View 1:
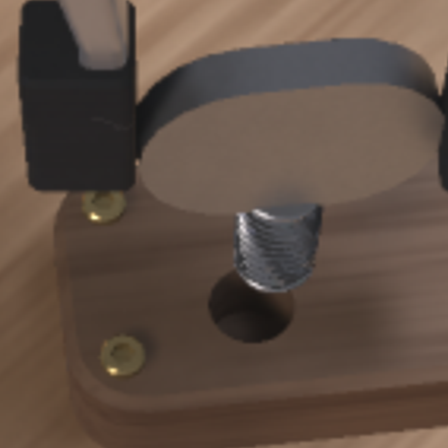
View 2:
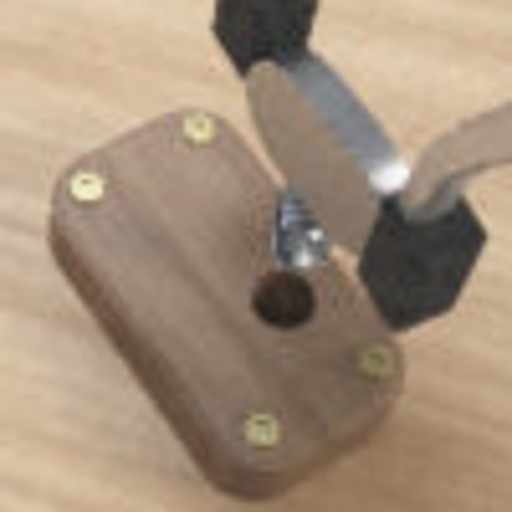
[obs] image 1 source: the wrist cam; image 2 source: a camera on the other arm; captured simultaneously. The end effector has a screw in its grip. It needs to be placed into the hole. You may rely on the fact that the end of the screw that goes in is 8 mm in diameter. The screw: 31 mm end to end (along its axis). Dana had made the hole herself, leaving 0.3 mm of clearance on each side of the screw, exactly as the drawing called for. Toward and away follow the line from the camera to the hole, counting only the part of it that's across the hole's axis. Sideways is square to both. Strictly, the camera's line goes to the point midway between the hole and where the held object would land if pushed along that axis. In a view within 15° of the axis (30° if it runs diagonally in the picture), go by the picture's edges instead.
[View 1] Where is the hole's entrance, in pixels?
x=251, y=304

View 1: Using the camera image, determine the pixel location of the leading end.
x=274, y=258

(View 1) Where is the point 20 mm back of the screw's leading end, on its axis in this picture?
x=286, y=141

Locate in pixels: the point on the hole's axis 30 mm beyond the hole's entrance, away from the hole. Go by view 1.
x=267, y=137

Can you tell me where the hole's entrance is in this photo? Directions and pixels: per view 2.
x=283, y=299

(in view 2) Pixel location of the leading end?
x=299, y=244

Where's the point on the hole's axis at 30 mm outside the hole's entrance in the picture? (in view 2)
x=321, y=182

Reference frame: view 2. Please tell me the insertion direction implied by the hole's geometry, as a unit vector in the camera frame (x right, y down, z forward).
[-0.01, 0.47, 0.88]

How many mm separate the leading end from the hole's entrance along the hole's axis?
11 mm

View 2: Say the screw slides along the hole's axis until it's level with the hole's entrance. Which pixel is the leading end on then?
x=286, y=286

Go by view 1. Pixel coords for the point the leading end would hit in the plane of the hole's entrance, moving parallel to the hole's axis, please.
x=267, y=315

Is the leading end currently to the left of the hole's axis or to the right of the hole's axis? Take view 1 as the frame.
right

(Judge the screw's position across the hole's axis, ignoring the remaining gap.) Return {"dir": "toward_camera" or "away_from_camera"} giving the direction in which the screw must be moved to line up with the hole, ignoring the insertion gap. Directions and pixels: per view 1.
{"dir": "away_from_camera"}

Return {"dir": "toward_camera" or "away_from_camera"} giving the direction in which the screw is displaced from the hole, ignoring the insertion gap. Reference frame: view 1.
{"dir": "toward_camera"}

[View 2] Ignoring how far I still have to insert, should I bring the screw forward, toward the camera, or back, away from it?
I should bring it forward.

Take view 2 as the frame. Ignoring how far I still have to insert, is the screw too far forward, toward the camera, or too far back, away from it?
It's too far back.
